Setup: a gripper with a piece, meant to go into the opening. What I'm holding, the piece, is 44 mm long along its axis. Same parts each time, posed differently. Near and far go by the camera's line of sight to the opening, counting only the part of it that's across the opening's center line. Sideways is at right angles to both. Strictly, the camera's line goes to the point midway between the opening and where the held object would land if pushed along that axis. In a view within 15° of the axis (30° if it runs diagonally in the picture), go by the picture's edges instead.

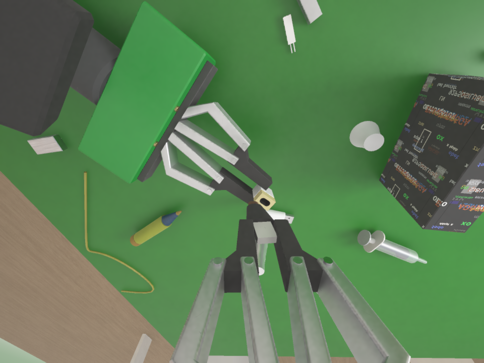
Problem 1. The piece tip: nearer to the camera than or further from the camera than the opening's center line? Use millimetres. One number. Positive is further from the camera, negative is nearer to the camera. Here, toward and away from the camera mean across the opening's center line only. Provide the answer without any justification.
-4.6

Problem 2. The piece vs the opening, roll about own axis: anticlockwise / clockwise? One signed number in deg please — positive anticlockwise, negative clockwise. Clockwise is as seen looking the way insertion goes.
+34

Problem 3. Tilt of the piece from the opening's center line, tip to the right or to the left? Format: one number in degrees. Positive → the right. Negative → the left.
-7

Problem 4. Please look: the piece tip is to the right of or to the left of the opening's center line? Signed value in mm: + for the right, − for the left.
-10.0

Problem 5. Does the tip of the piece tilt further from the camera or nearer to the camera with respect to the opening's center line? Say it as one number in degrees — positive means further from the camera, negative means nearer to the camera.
-2
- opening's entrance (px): [264, 202]
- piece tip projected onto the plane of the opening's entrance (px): [252, 199]
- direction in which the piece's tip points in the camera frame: [-0.16, -0.43, 0.89]

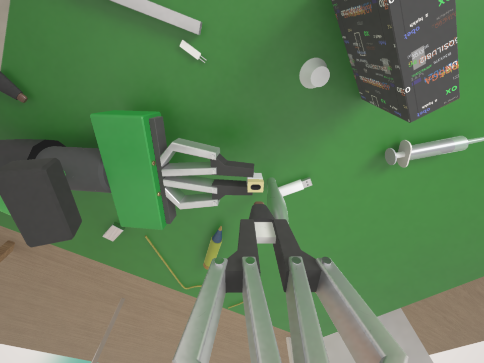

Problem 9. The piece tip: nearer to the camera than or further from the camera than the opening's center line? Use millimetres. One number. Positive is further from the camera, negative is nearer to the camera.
0.0

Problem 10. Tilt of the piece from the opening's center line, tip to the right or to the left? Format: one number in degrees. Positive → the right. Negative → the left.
0

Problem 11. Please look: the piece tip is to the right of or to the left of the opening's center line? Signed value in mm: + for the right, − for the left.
0.0

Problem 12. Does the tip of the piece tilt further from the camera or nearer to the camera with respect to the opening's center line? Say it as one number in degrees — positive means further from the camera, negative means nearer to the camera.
0
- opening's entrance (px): [255, 187]
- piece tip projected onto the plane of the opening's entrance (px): [255, 187]
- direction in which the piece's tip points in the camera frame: [-0.02, -0.42, 0.91]

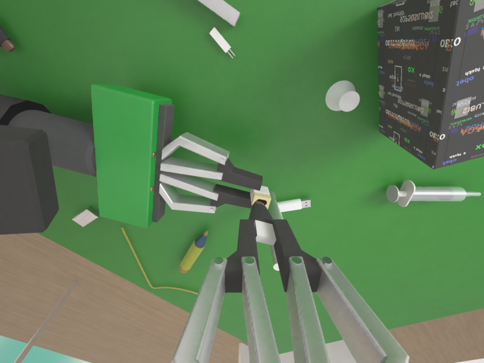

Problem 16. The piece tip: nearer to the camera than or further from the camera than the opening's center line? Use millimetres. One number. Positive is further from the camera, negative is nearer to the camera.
-6.1

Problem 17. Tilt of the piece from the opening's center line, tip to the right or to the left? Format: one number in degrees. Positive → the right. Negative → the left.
0

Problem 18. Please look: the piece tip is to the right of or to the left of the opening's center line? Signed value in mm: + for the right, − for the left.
-2.5

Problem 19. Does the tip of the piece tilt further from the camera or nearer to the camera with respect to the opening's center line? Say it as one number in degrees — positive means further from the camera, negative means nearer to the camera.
0
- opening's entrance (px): [261, 202]
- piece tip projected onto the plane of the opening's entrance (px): [257, 196]
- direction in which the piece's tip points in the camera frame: [-0.02, -0.42, 0.91]

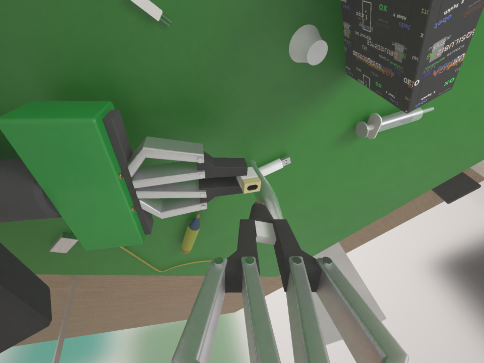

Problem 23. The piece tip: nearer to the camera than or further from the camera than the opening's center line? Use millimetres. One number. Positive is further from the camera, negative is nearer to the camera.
+4.2

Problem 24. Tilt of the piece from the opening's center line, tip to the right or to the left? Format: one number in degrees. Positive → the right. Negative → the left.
+9

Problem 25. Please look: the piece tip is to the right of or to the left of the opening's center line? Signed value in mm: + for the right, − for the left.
-1.7

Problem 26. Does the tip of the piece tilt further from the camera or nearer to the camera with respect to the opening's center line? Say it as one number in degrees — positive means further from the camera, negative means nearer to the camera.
+20
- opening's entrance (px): [252, 187]
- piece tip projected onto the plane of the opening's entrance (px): [252, 191]
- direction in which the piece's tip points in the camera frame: [-0.02, -0.42, 0.91]

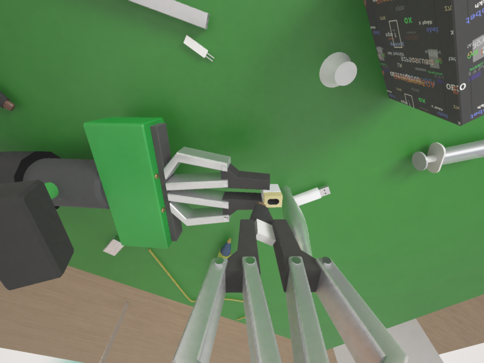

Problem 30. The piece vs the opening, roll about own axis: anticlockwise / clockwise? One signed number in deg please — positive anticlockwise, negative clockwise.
-26

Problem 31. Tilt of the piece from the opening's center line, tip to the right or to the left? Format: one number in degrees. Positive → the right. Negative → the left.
+2

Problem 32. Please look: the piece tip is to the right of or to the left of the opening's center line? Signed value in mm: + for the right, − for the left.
-10.3

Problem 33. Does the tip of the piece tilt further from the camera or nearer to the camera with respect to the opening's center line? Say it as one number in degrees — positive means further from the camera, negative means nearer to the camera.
+3
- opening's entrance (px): [273, 201]
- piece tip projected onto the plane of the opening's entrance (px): [260, 202]
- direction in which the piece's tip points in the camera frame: [0.03, -0.38, 0.92]

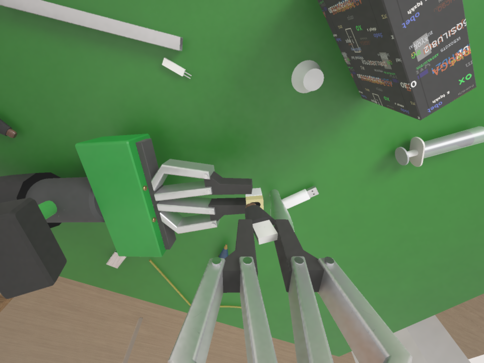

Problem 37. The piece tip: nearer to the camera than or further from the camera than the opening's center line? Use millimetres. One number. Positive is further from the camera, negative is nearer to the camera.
-5.6

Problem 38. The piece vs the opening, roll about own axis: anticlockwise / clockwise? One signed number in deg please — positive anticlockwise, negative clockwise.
+3

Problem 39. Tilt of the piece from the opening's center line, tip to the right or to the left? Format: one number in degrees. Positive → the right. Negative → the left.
-11

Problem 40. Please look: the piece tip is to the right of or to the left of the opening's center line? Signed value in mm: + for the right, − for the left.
-3.9
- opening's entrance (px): [254, 204]
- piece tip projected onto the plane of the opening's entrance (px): [249, 199]
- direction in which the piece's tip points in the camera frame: [-0.22, -0.37, 0.91]
